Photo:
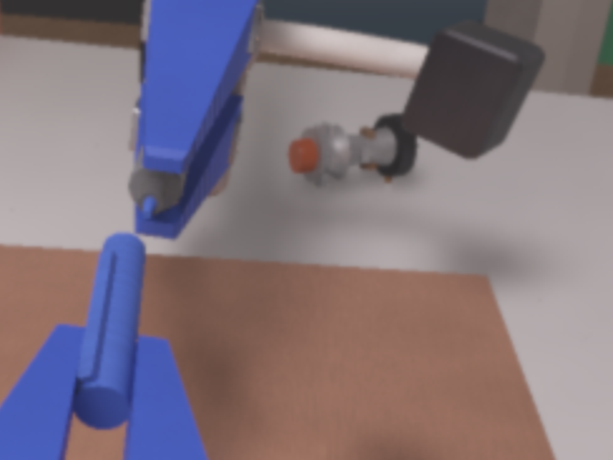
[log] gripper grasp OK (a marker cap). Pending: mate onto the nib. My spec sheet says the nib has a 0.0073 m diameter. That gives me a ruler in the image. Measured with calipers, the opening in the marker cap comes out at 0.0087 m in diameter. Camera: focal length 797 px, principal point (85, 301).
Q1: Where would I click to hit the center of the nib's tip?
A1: (147, 215)
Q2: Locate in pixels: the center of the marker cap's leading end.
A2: (124, 250)
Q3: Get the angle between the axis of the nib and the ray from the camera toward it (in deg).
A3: 26°
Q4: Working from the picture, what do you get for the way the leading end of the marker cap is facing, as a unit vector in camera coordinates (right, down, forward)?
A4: [0.11, -0.56, 0.82]
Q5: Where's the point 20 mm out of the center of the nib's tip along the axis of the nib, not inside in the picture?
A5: (136, 250)
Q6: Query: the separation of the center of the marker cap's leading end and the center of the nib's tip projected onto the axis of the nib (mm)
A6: 18 mm
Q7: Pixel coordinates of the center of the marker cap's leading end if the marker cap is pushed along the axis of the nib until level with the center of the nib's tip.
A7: (134, 219)
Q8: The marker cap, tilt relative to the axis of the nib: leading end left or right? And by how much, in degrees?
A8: Left, 5°
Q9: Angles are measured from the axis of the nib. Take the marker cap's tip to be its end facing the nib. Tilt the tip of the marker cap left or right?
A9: Right
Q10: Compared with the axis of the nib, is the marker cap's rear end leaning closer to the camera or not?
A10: No
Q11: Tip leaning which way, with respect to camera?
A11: Toward the camera.
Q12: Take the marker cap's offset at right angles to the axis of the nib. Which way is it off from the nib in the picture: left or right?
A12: Left
